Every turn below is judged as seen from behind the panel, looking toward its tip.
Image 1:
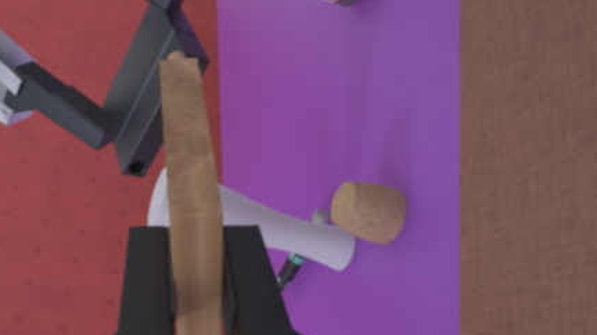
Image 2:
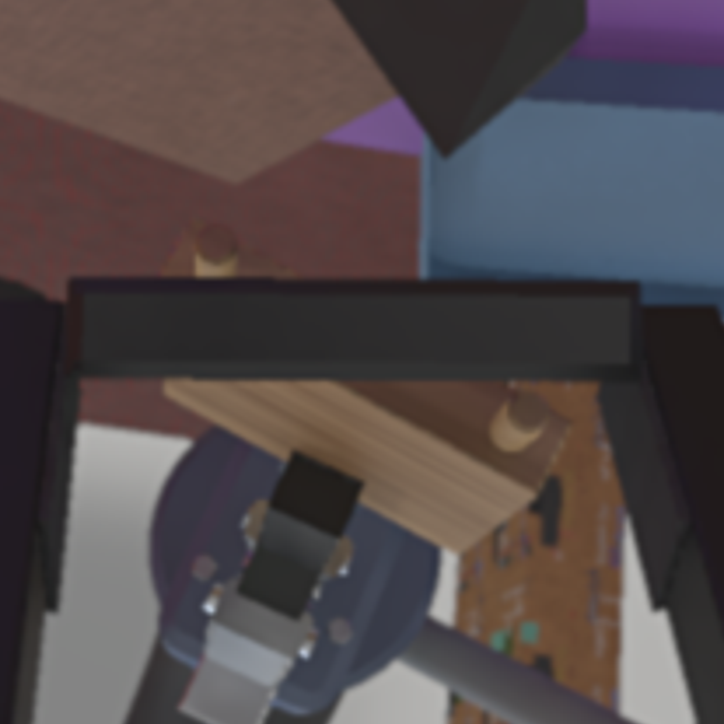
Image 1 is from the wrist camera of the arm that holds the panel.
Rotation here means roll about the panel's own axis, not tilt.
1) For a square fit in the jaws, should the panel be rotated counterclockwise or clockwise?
Clockwise
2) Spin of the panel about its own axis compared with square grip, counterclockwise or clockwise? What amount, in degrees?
Counterclockwise, 4 degrees
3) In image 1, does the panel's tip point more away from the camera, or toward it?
Away
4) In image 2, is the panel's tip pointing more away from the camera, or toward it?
Toward
